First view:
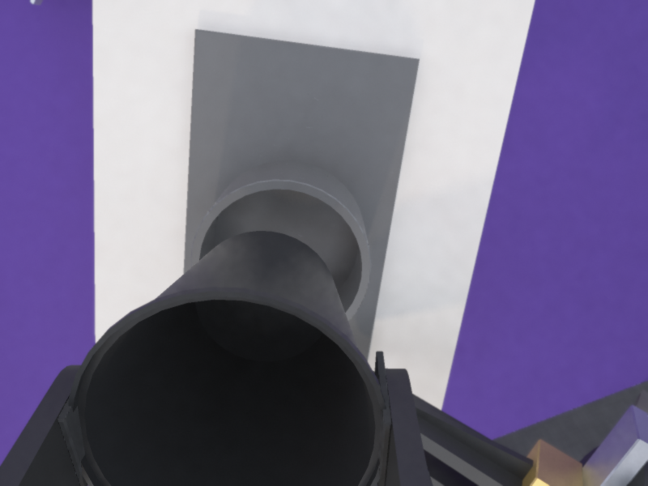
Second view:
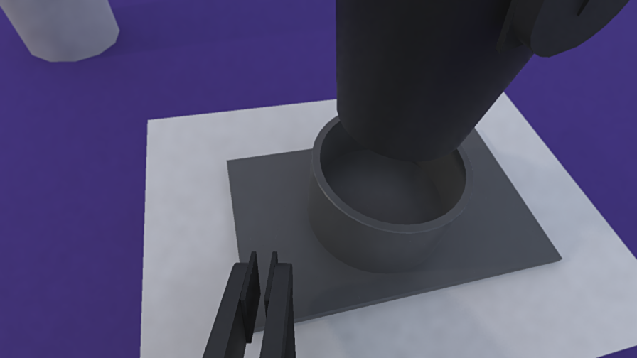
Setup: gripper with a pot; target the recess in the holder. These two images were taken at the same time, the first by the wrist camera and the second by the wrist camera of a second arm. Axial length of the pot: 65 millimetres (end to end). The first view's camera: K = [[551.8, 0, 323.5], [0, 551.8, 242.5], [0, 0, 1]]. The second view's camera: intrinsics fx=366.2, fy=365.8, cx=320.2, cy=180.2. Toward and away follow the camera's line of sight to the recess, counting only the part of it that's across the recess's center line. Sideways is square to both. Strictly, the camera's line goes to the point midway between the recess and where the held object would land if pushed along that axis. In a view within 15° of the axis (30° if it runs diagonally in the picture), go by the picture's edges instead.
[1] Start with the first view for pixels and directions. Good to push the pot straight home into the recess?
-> Yes. It's lined up and straight, so slide it straight in.
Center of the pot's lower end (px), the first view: [264, 299]
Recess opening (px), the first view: [280, 268]
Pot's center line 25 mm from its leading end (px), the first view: [254, 339]
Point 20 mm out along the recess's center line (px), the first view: [275, 292]
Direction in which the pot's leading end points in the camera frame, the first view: [0.00, -0.32, 0.95]
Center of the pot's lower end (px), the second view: [401, 110]
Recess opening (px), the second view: [392, 160]
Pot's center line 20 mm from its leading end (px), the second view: [419, 59]
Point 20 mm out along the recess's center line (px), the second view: [406, 123]
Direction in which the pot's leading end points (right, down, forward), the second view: [-0.08, 0.59, 0.80]
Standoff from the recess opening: 23.1 mm
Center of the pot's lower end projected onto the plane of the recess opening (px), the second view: [386, 155]
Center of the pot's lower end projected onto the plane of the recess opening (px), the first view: [271, 271]
